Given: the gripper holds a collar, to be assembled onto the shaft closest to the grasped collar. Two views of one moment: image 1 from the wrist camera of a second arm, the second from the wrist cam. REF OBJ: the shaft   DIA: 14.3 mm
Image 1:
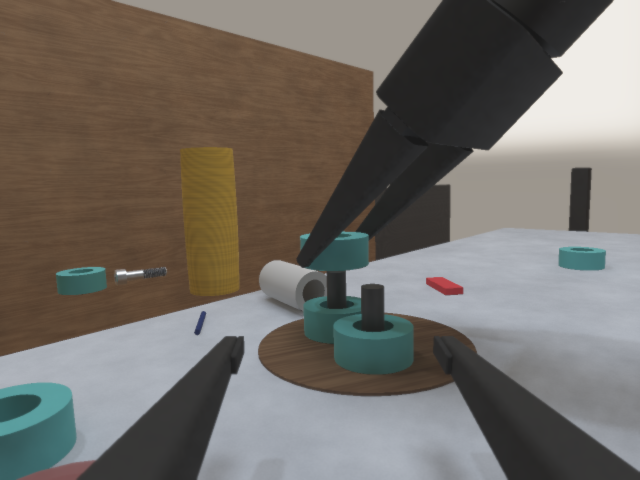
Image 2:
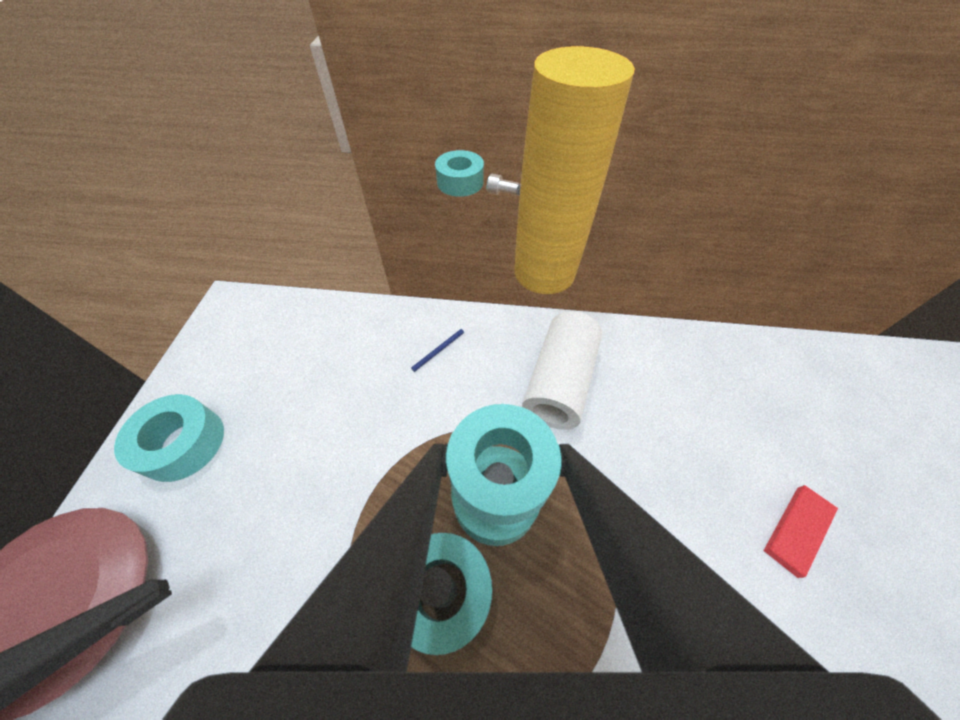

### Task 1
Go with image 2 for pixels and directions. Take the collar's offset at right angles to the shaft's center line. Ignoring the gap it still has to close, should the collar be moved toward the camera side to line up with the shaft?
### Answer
Yes

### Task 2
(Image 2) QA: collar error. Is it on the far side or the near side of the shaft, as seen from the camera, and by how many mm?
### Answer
Far side, 2.0 mm

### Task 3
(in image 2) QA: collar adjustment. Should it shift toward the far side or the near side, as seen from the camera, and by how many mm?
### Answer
Near side, 2.0 mm

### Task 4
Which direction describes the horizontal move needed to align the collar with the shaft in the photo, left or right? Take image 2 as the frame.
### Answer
Left

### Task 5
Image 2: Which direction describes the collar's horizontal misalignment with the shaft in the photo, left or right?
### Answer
Right

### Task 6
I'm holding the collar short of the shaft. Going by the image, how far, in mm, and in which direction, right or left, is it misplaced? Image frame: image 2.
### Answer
0.8 mm, right
